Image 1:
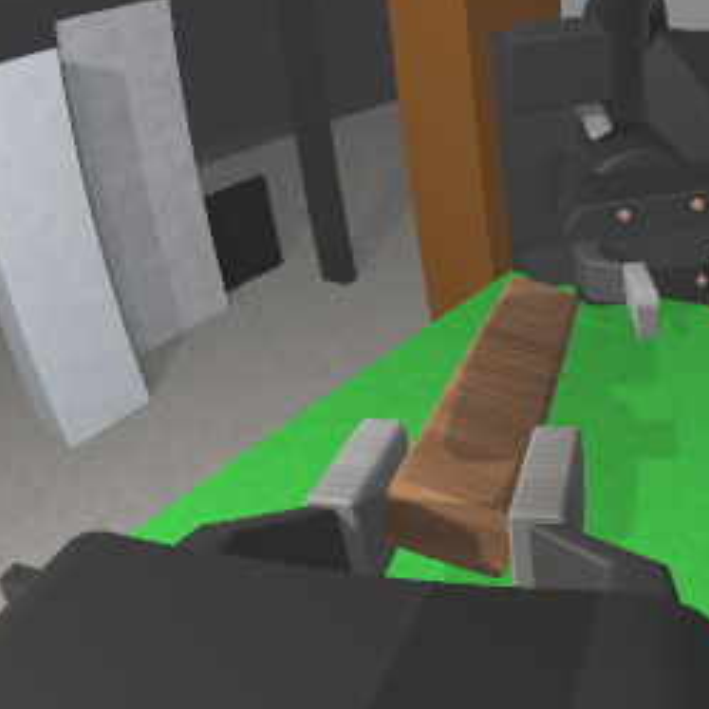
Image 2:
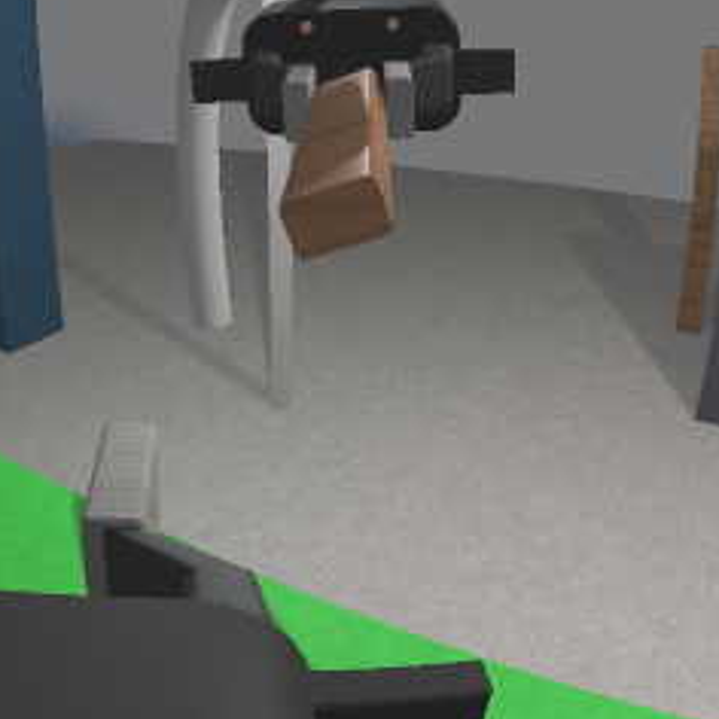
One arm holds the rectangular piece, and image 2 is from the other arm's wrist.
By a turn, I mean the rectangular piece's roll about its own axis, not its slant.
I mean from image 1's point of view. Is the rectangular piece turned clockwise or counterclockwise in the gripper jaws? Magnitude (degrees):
Clockwise, 17°
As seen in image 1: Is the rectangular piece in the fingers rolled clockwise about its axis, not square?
Yes
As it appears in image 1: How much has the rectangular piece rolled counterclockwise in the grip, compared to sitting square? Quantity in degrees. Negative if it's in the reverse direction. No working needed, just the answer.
-17
